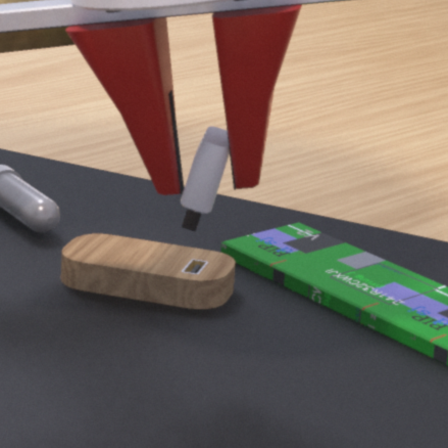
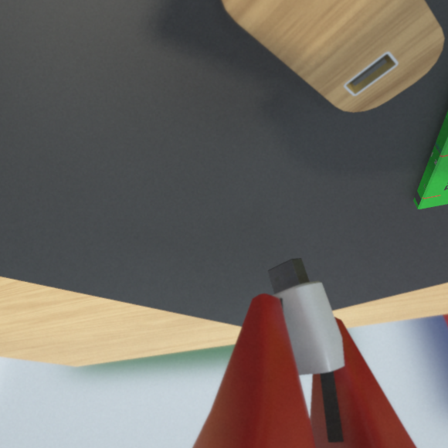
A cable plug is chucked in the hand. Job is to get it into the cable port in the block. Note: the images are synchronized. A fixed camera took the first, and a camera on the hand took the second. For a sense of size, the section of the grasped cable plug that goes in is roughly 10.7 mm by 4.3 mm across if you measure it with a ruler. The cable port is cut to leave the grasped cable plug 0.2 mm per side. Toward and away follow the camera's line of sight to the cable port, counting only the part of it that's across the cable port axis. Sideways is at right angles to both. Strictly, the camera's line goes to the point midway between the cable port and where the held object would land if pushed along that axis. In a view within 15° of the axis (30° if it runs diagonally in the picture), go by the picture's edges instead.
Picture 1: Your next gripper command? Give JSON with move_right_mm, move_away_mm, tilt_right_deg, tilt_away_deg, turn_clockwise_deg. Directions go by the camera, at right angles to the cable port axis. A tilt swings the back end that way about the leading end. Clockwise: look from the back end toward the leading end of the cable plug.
{"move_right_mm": 2.1, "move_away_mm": 44.8, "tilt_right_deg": -13, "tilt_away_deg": 4, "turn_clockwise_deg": 10}

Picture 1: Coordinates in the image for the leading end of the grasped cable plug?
x=190, y=222

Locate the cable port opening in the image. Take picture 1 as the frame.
x=194, y=266

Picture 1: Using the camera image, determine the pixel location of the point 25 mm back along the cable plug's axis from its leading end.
x=215, y=144

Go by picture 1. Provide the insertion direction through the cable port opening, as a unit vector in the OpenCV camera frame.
[-0.07, 0.97, 0.23]

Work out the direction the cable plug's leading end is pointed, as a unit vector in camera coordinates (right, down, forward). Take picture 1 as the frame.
[-0.29, 0.91, 0.29]

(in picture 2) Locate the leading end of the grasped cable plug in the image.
x=283, y=264

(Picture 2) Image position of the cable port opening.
x=370, y=75

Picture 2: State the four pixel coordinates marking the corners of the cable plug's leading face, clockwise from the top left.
x=266, y=270, x=290, y=258, x=301, y=257, x=277, y=269

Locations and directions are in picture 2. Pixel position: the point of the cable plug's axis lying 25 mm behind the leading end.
x=314, y=359

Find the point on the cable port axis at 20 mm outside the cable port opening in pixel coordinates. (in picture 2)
x=401, y=133

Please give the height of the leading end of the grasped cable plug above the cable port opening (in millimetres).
31.1 mm

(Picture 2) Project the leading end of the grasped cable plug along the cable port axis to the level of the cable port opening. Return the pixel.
x=268, y=178

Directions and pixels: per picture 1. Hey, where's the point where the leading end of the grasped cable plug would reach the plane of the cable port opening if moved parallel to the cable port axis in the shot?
x=184, y=323

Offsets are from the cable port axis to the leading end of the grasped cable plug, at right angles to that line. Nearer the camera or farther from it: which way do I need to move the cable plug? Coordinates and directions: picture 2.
Nearer the camera.

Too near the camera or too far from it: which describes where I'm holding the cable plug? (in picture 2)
Too far from it.
